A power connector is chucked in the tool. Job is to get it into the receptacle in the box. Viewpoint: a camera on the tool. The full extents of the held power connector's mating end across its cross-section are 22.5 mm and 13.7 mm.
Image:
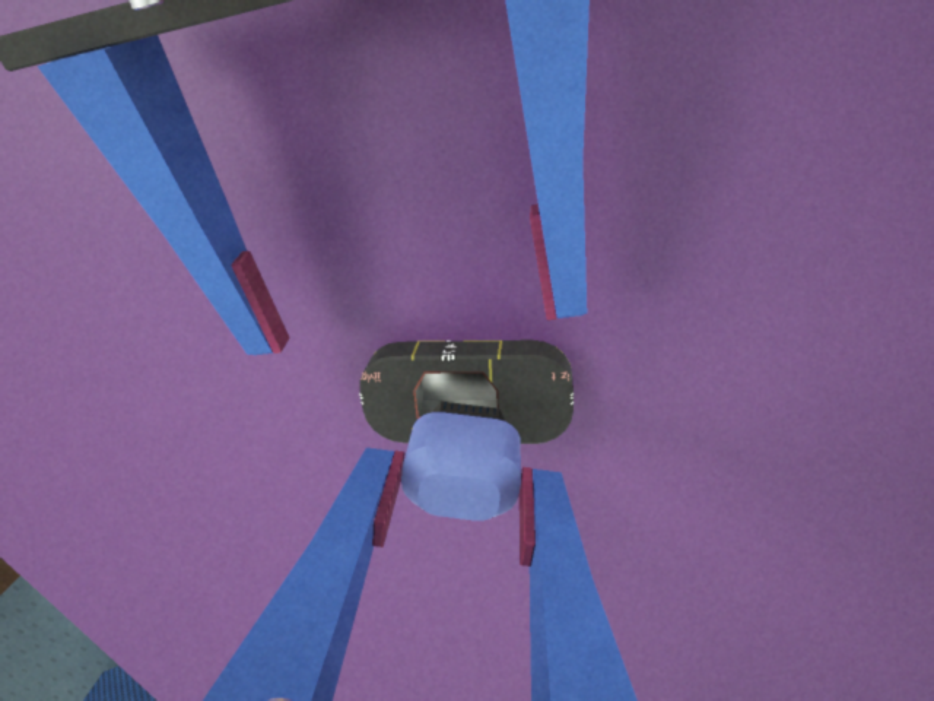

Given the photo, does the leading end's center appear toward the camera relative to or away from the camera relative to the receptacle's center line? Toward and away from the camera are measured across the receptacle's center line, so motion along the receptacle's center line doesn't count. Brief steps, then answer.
Leading end at [467, 425], receptacle at [455, 395]
Gap along the axis ≈ 7.2 mm
Pushed straight in, it lands at [470, 411]
Its miss has a component of 12.6 px away from the camera
Scale that way ≈ 2.96 px/mm
Offset = 12.6 / 2.96 = 4.3 mm
=> Away
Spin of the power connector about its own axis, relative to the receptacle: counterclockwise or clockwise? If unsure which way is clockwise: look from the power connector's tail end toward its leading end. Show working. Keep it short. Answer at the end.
Across its leading end, its midline runs from [427, 420] to [508, 430]
Matched to the receptacle, that would run from [427, 426] to [508, 424]
So it's rolled about 10° clockwise
=> Clockwise
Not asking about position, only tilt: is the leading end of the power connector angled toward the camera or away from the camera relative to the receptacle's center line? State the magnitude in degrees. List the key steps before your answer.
Leading end at [467, 425]
30 mm back along its center line: [459, 494]
If it were straight, that would be at [453, 496]
The difference has a component of 2.9 px toward the camera
At about 3.34 px/mm, that's 2.9 / 3.34 = 0.9 mm
Its tail end leans asin(0.9 / 30) = 2° that way, so its leading end points away from the camera
=> Away, 2°
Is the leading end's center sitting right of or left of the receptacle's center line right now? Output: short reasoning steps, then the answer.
Leading end at [467, 425], receptacle at [455, 395]
Gap along the axis ≈ 7.2 mm
Pushed straight in, it lands at [470, 411]
Its miss has a component of 17.8 px right
Scale that way ≈ 3.49 px/mm
Offset = 17.8 / 3.49 = 5.1 mm
=> Right
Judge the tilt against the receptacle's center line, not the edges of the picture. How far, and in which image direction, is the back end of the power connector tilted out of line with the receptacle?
2° to the right
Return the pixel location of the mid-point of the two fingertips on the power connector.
[462, 469]
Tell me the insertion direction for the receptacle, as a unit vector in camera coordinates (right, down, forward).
[0.11, -0.45, 0.89]
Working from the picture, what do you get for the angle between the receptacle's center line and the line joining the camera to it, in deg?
32°
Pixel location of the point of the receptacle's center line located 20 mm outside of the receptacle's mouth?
[446, 435]
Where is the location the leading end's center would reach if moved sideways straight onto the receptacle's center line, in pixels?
[452, 408]
